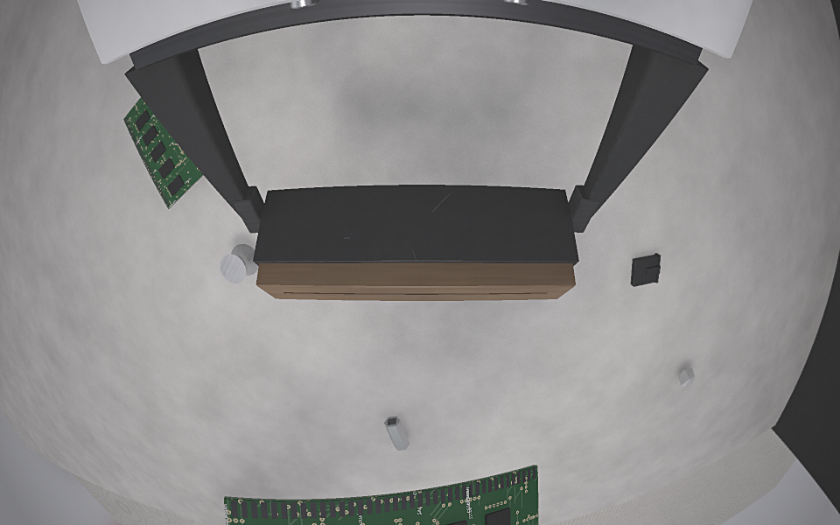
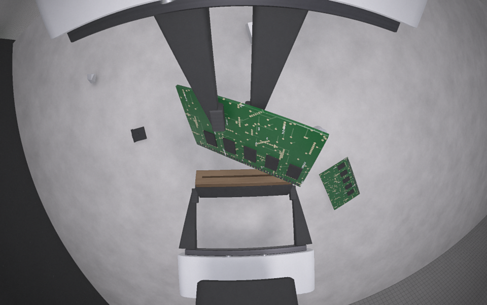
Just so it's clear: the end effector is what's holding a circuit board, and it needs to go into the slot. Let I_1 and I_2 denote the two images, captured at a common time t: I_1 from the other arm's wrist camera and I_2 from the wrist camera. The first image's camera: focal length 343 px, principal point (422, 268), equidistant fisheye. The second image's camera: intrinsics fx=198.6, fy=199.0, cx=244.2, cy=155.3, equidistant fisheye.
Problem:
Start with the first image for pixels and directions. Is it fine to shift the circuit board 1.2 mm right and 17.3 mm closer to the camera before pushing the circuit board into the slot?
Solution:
Not yet. That move goes the wrong way. Tilt the circuit board's tail end 3 degrees farther from the camera, pivoting on its leading end. Twist it 28 degrees counterclockwise, as seen from its tail end. Move the circuit board 1.2 mm right and 17.3 mm farther from the camera. Then push it straight in.
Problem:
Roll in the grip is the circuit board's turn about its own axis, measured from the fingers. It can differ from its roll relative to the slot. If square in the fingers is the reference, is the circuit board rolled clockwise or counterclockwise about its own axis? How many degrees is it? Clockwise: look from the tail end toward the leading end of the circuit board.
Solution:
clockwise, 28 degrees
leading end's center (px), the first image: (409, 491)
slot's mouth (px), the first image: (414, 294)
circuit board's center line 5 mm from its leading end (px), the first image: (410, 511)
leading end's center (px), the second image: (245, 163)
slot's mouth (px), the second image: (243, 175)
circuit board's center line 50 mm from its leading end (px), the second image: (243, 113)
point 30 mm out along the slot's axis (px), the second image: (243, 159)
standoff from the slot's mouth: 51.2 mm
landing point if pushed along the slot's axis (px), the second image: (245, 192)
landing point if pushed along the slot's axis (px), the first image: (410, 275)
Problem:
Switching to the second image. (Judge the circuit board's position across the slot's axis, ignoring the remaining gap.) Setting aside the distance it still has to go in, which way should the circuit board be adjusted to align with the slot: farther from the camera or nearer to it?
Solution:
Farther
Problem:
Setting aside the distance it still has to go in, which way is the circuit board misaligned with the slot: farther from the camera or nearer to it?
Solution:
Nearer
